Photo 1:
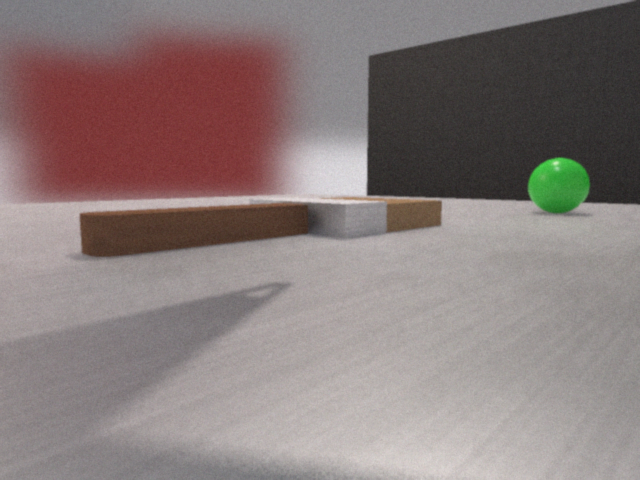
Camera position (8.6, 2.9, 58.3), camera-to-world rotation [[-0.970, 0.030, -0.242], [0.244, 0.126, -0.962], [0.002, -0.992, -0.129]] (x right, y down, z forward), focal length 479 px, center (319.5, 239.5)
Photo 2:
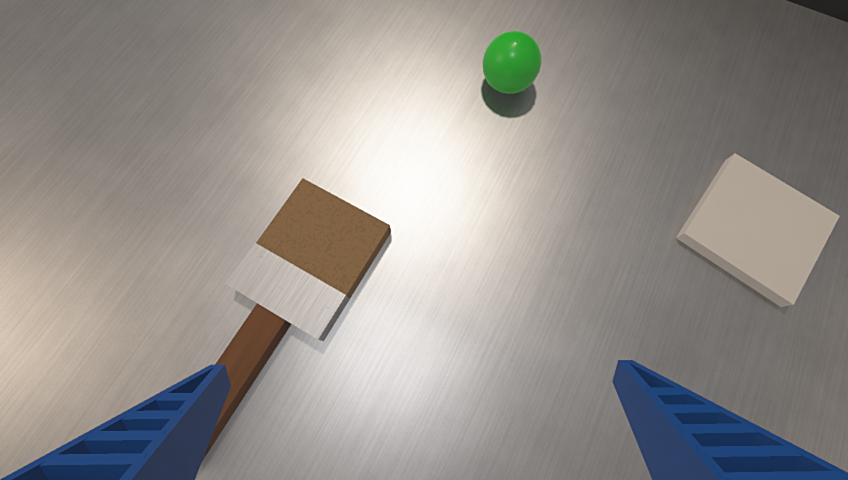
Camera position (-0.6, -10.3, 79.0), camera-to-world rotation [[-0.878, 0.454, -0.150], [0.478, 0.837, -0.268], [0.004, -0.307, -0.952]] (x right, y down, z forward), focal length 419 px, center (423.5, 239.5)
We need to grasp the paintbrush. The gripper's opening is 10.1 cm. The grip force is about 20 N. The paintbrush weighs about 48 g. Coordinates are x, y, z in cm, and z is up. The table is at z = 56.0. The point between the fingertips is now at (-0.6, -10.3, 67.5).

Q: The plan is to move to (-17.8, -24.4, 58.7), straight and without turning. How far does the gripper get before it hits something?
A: All the way
